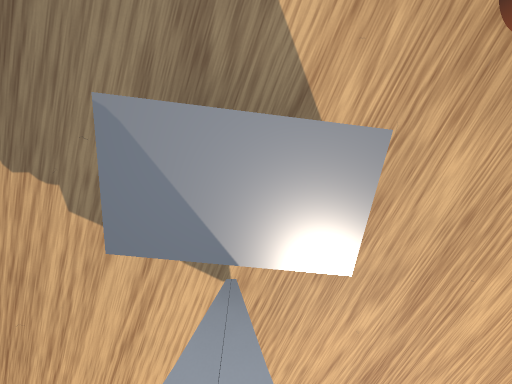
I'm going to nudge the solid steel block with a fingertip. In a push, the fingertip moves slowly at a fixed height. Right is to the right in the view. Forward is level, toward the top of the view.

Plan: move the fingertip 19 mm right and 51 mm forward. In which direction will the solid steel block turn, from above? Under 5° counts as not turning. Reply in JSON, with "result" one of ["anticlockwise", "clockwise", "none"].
{"result": "anticlockwise"}
